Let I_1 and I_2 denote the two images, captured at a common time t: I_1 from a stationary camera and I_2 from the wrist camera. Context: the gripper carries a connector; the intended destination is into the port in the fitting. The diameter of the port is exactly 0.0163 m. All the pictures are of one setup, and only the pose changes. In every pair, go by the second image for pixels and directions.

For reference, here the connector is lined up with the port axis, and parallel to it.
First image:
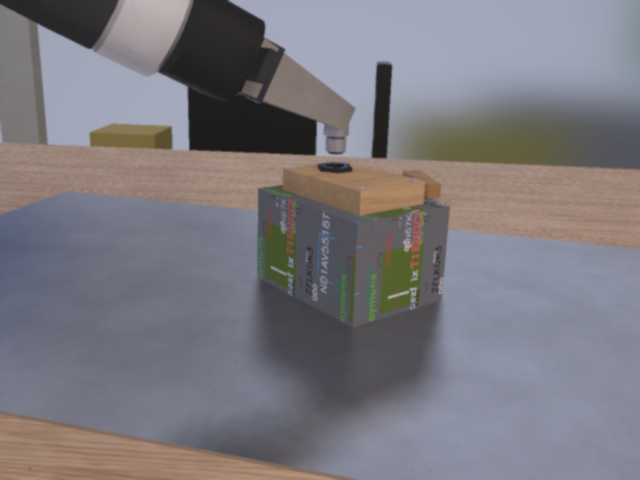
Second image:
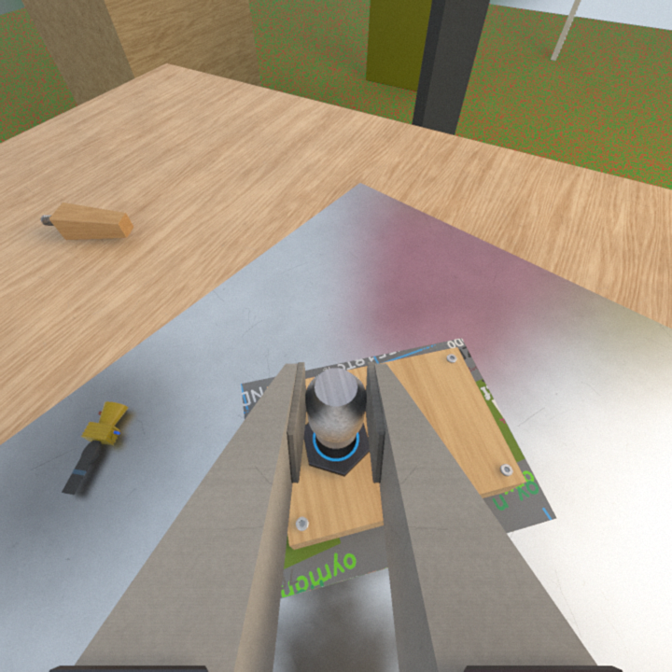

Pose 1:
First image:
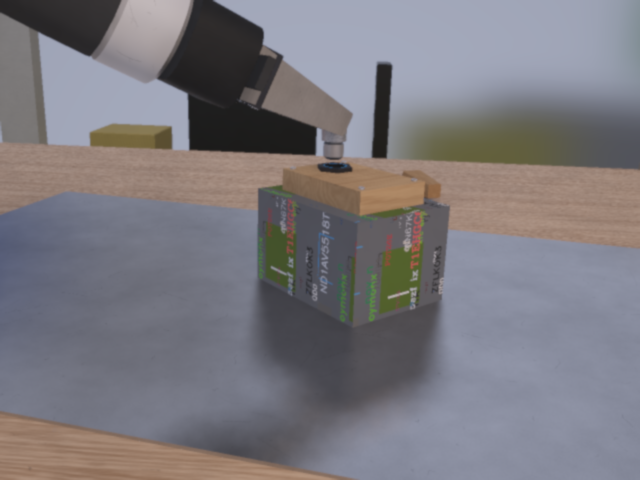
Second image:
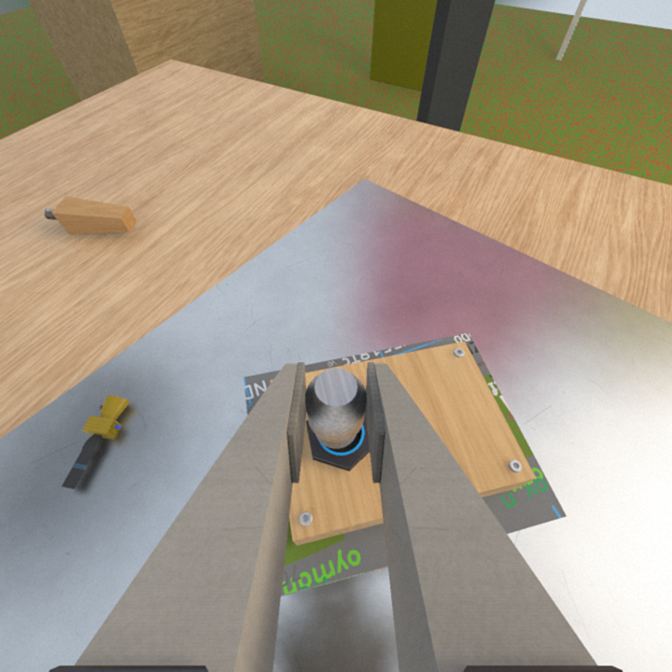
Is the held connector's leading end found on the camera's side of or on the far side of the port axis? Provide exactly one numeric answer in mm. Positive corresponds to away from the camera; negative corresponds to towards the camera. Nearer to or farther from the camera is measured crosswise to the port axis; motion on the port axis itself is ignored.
-1

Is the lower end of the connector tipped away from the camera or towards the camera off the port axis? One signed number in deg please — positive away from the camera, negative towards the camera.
0

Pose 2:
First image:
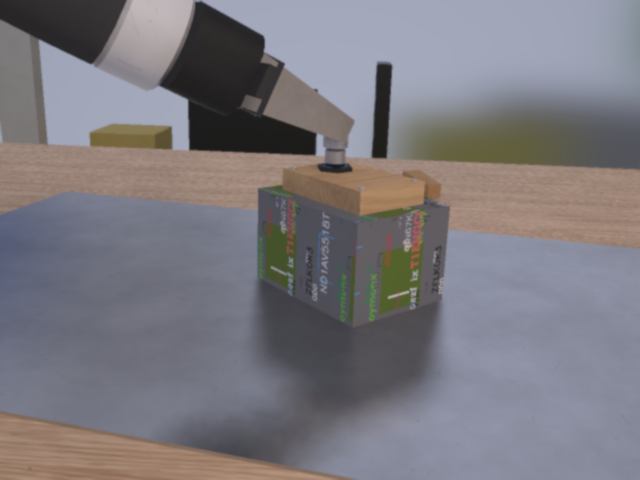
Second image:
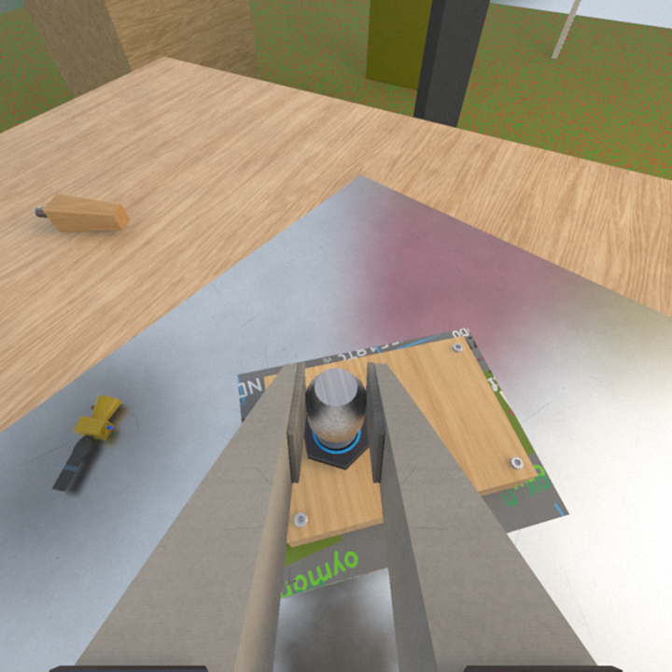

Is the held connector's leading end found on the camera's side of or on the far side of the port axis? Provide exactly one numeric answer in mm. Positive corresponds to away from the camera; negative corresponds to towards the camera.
0

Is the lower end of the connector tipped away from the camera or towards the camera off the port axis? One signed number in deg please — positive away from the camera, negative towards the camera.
0

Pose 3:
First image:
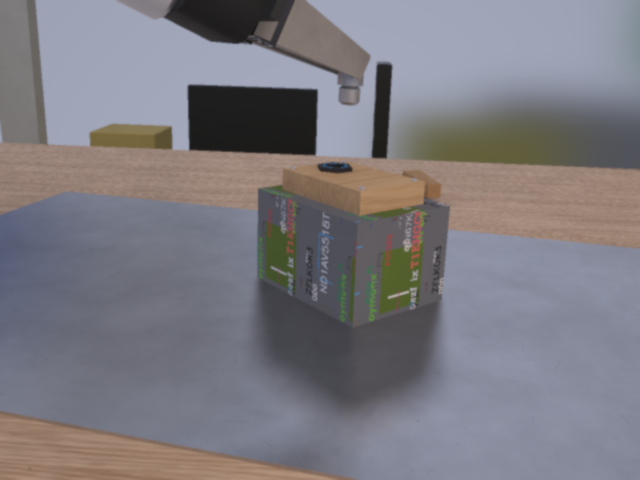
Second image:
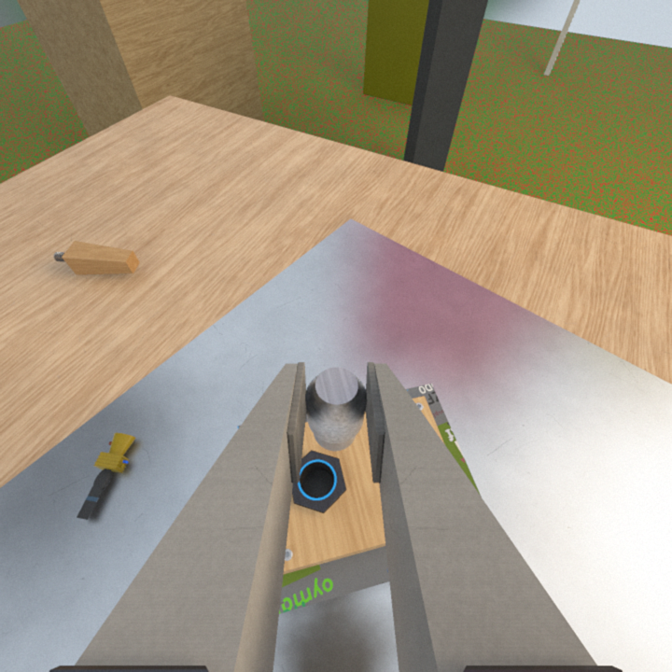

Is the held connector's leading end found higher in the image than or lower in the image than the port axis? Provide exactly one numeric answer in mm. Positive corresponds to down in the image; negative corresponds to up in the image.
-5

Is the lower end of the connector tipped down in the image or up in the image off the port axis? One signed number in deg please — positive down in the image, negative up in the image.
2
